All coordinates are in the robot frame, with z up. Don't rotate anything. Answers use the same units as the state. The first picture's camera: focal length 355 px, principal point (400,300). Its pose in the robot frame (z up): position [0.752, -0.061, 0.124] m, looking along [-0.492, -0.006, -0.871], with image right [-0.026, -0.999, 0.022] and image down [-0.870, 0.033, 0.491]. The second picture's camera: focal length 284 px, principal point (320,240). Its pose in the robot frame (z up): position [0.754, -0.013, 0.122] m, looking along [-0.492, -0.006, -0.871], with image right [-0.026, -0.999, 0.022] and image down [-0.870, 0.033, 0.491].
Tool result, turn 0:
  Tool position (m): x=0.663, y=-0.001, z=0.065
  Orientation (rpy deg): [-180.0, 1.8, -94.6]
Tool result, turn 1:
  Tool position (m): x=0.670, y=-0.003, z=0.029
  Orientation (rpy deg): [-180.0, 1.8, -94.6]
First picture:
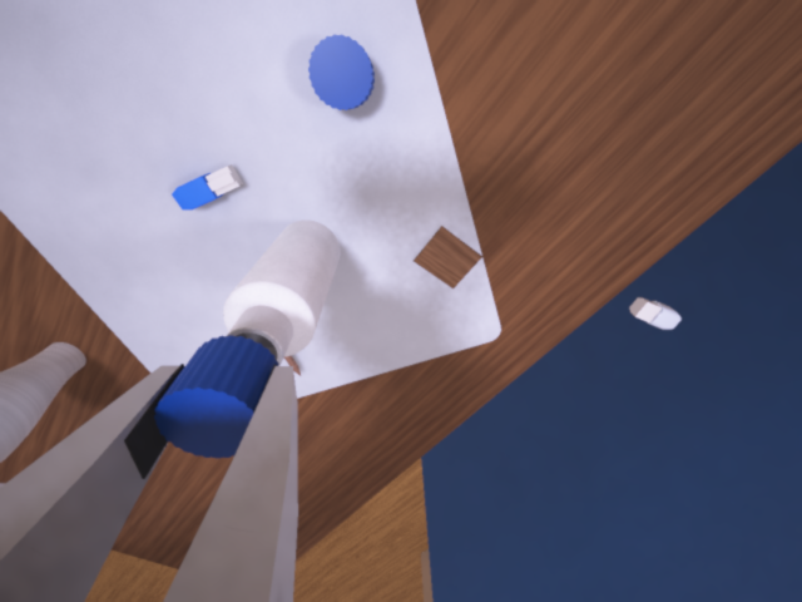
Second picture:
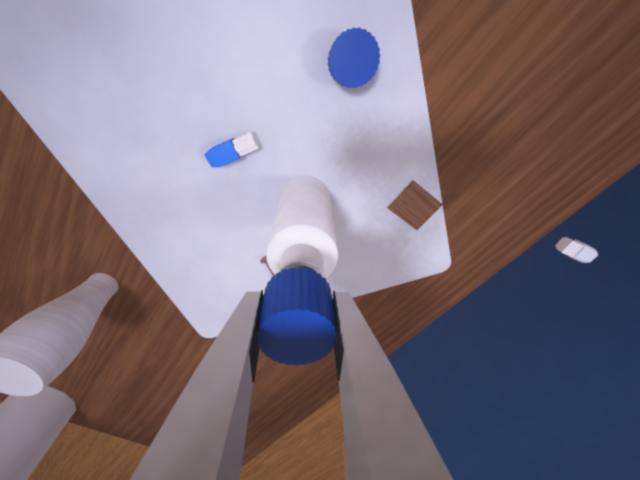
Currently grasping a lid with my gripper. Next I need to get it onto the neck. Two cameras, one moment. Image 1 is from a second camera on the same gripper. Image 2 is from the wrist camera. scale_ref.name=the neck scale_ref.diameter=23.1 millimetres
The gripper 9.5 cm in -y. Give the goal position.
x=0.670, y=-0.098, z=0.029

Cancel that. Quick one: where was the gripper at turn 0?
x=0.663, y=-0.001, z=0.065

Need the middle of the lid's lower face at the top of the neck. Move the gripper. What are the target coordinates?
x=0.668, y=-0.004, z=0.017
